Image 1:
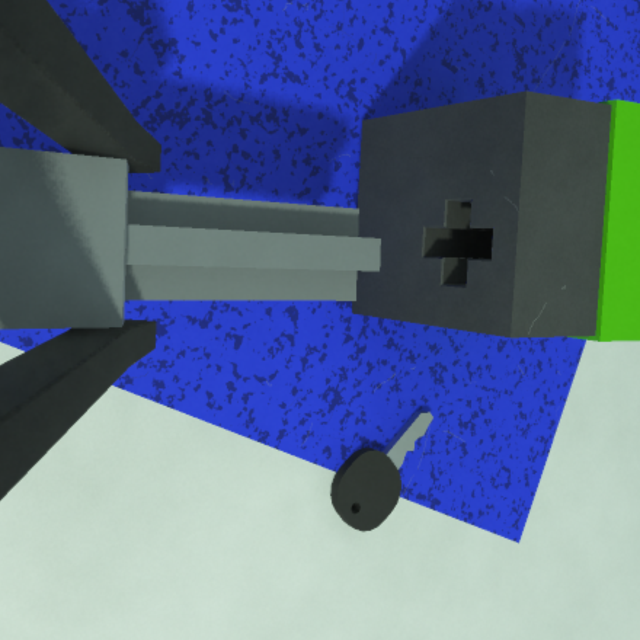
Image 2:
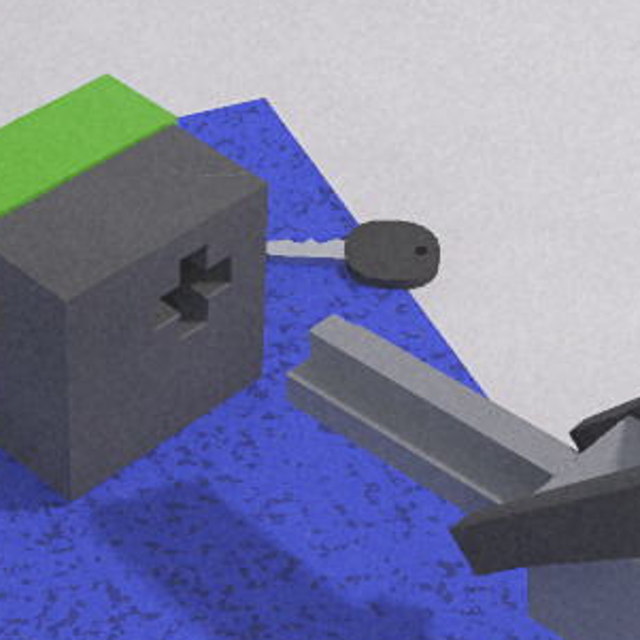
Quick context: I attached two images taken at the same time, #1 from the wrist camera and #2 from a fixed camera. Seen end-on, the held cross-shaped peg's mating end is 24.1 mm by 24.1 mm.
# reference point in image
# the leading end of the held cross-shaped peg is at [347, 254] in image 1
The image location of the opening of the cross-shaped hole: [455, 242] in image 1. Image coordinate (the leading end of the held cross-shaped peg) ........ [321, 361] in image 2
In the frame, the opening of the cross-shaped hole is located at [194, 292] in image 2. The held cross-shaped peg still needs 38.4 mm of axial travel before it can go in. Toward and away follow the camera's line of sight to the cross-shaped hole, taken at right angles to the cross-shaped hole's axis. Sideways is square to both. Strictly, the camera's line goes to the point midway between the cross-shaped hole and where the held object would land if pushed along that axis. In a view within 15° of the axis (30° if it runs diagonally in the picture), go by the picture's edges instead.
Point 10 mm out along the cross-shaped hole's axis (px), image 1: [429, 241]
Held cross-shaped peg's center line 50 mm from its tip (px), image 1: [190, 248]
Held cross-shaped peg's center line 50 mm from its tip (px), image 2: [484, 458]
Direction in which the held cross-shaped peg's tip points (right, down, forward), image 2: [-0.73, -0.34, 0.59]
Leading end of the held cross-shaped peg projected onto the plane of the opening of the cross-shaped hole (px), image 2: [207, 285]
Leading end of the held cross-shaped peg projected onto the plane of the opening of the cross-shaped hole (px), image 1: [453, 258]
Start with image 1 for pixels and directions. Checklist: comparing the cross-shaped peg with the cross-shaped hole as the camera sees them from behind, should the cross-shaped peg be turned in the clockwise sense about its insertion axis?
Yes
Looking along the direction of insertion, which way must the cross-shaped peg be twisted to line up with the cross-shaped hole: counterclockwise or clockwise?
clockwise
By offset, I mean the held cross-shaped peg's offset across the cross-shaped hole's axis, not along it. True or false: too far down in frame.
True
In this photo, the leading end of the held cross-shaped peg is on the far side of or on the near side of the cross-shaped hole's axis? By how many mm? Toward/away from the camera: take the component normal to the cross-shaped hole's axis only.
Far side, 0.5 mm
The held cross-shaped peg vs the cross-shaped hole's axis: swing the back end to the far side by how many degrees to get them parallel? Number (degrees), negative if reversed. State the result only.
4
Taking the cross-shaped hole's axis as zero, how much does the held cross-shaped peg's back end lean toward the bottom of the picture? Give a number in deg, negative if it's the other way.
0
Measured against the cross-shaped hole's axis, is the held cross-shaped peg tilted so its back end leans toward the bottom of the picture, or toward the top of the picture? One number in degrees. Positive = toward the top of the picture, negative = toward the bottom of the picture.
0
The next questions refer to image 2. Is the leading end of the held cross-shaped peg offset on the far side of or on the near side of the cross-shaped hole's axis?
Far side
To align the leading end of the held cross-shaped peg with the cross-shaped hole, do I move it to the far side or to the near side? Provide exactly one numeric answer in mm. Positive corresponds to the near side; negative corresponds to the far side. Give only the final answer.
3.3
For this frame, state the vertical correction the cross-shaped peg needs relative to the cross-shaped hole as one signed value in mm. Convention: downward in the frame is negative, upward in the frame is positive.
-3.2 mm
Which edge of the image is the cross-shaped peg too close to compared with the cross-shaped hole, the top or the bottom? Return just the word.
top
